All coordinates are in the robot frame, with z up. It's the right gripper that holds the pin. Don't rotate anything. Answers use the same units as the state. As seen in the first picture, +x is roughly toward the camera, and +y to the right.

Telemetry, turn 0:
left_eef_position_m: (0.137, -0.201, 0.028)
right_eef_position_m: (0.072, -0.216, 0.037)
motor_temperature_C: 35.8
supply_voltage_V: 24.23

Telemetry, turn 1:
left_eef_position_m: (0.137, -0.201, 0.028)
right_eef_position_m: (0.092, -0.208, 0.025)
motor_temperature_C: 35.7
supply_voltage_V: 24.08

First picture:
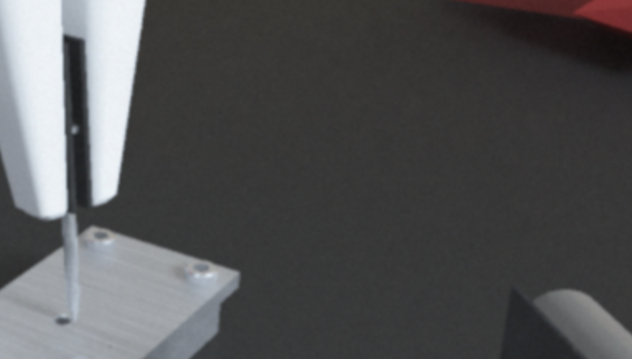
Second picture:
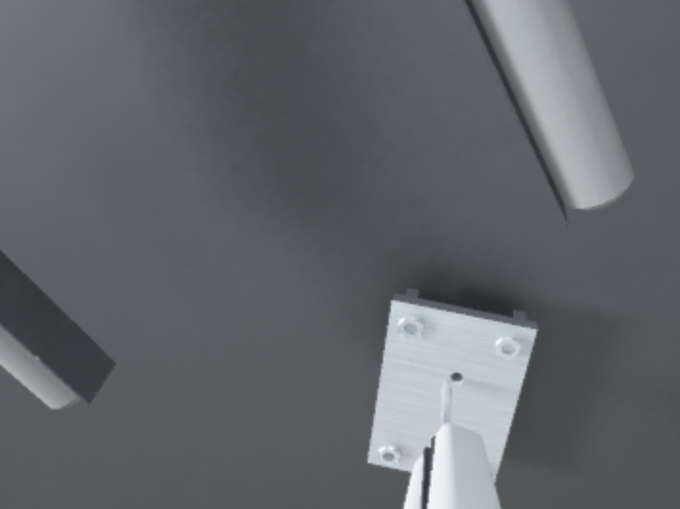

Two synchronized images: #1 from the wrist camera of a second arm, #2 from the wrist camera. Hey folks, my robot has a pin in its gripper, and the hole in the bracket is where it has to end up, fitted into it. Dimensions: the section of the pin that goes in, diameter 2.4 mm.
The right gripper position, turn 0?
(0.072, -0.216, 0.037)
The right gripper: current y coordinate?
-0.208 m
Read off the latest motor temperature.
35.7 C
